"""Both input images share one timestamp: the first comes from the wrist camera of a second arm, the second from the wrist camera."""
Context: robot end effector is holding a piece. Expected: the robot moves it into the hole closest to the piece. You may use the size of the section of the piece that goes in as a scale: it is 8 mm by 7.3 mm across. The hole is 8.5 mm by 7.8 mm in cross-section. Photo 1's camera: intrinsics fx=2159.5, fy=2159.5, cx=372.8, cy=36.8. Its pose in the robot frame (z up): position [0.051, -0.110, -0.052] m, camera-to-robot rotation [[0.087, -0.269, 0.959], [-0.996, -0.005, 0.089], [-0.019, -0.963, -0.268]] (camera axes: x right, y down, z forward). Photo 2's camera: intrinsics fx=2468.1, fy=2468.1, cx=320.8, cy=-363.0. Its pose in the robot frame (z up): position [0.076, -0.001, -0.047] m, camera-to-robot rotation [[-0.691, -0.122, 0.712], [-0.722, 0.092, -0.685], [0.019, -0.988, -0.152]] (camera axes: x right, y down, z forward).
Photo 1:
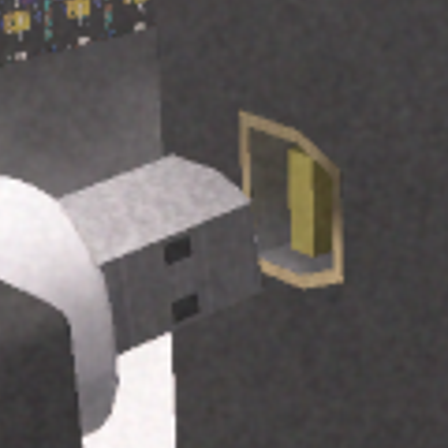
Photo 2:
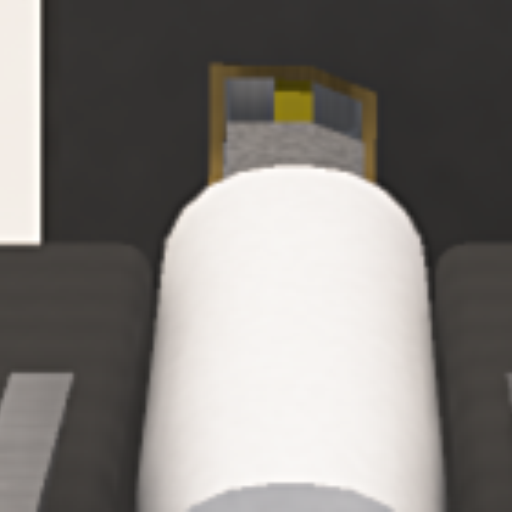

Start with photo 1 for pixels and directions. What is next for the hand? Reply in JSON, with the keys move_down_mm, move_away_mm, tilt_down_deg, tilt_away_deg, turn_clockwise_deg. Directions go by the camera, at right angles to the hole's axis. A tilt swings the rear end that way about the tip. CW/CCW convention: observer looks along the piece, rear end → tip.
{"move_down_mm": -0.1, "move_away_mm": 0.1, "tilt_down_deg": -5, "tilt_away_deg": -2, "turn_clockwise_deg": 1}
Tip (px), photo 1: (221, 230)
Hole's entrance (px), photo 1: (291, 206)
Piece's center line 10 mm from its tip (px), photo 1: (80, 289)
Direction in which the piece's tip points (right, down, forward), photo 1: [0.74, -0.27, 0.61]
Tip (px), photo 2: (295, 187)
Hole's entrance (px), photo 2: (292, 151)
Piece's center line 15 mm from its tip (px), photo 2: (293, 328)
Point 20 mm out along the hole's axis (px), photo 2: (290, 299)
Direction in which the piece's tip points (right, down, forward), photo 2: [-0.01, -0.24, 0.97]
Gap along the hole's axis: 5.4 mm
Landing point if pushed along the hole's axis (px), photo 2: (295, 152)
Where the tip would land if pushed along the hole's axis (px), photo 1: (293, 207)

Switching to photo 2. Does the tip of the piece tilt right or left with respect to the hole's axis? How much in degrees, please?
0 degrees

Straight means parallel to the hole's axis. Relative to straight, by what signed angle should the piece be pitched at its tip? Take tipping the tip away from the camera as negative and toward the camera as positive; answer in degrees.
-5°

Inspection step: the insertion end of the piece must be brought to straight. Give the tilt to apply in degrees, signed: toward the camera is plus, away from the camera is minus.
-5°
